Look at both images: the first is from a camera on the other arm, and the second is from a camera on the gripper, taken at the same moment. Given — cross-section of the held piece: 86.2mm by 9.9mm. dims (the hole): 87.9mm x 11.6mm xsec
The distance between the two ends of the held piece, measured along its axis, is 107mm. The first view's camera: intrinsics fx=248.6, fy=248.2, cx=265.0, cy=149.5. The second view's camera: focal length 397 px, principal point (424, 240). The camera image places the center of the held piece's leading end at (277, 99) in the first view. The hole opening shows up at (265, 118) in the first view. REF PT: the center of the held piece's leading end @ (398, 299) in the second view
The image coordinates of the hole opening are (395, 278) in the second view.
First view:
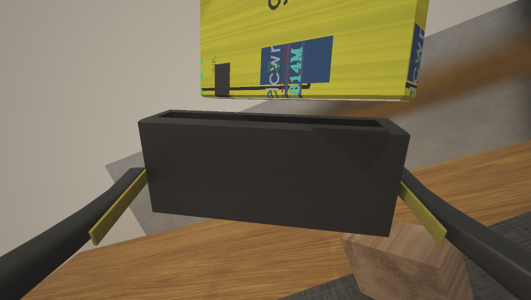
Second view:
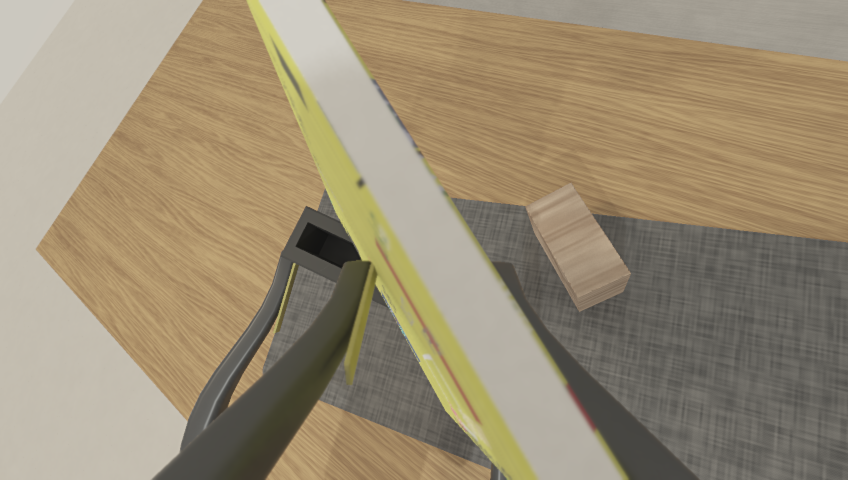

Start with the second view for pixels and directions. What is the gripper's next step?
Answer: Swing the held piece's rear end 4° to the left and 9° toward the bottom of the picture, pivoting on its leading end. Twist it 35° anticlockwise, as seen from its rear end. Shift the held piece 2.0 mm to the left and 8.6 mm toward the top of the picture. Then push it straight in.
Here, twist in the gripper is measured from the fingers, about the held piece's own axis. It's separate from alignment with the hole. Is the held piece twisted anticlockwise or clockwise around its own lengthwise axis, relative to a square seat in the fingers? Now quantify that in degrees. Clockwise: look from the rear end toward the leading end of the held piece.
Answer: 31° anticlockwise
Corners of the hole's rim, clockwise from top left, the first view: (156, 117), (171, 111), (376, 120), (384, 127)
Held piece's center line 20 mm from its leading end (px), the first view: (280, 41)
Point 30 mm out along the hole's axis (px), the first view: (265, 37)
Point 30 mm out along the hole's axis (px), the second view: (388, 275)
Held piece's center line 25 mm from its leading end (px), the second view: (399, 289)
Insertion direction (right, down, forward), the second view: [0.01, 0.13, 0.99]
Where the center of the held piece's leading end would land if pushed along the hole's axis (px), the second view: (400, 299)
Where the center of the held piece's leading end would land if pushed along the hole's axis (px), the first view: (276, 123)
